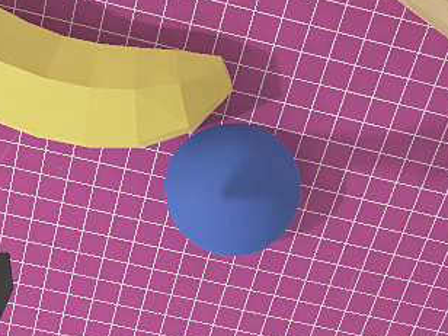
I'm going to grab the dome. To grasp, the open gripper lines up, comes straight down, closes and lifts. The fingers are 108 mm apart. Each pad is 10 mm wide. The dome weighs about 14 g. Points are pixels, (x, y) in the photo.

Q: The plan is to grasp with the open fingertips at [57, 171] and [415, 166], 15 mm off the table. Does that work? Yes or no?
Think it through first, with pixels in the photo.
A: Way in: clear.
The fingers overlap it by 6 mm from their tips.
They meet a corner or a slope.
That's too steep for friction to hold.
Answer: No
